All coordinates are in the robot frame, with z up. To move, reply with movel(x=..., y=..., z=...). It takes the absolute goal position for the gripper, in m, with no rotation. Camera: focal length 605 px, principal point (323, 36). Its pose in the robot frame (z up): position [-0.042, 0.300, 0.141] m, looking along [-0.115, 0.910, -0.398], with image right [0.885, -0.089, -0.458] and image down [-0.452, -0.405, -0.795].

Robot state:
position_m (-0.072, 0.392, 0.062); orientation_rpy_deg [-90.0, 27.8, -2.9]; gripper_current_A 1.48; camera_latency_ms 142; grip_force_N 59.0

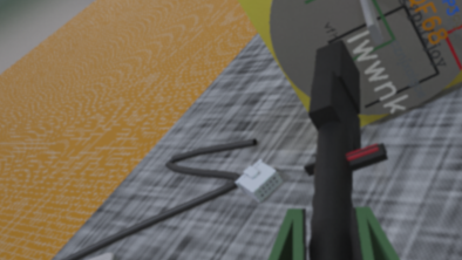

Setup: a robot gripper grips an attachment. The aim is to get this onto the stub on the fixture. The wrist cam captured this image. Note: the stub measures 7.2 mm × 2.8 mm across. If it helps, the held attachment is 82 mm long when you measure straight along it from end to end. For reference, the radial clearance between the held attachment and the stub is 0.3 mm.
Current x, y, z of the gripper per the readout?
(-0.072, 0.392, 0.062)
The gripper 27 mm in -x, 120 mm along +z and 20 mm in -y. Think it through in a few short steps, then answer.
Now at (-0.072, 0.392, 0.062)
Move by (-0.027, -0.020, 0.120)
x: -0.072 - 0.027 = -0.099
y: 0.392 - 0.020 = 0.372
z: 0.062 + 0.120 = 0.182
Answer: movel(x=-0.099, y=0.372, z=0.182)
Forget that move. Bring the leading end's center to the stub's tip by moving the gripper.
movel(x=-0.059, y=0.399, z=0.061)
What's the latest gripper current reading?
1.48 A
